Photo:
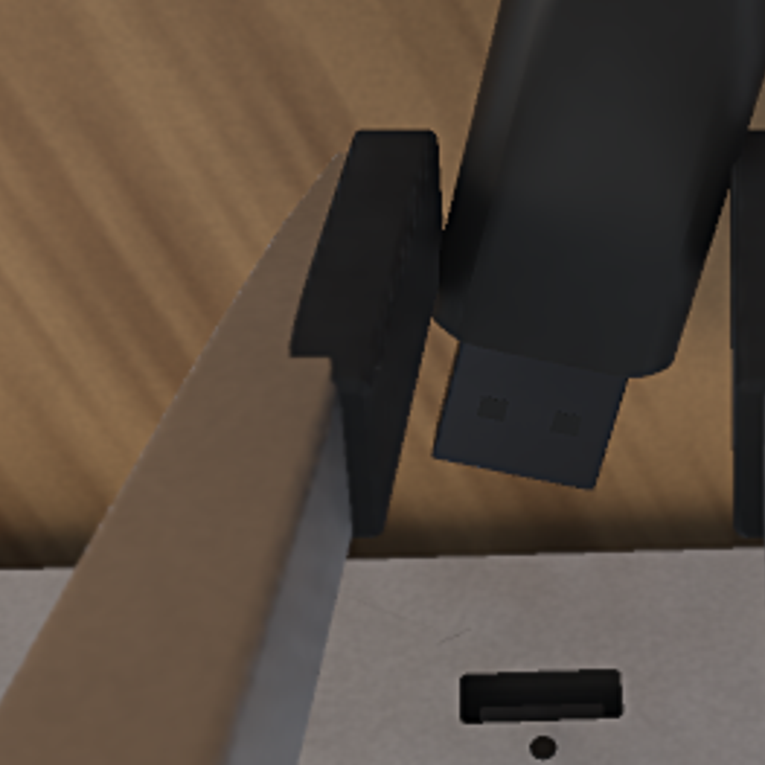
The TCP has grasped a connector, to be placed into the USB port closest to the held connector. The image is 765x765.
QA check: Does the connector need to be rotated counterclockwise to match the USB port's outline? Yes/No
Yes

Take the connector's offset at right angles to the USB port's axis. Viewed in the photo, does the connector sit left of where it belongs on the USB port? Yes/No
Yes

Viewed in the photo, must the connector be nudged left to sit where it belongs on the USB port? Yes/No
No

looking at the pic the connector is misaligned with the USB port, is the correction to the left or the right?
to the right

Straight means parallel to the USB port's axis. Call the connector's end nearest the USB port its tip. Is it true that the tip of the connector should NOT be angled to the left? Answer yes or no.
yes

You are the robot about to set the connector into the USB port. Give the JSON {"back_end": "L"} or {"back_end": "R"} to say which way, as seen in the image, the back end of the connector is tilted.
{"back_end": "R"}
